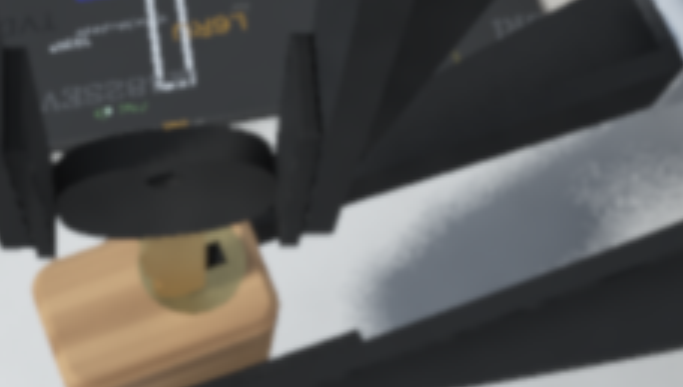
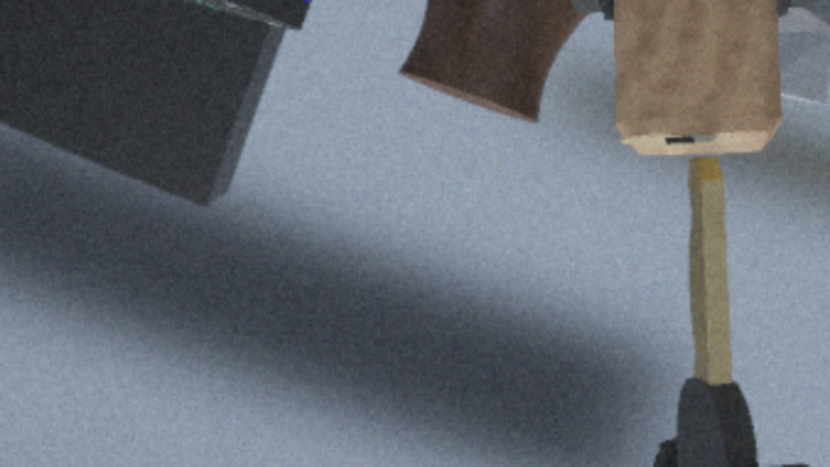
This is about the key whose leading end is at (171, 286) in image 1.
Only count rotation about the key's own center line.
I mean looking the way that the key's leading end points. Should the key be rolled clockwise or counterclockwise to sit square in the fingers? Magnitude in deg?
3 degrees clockwise
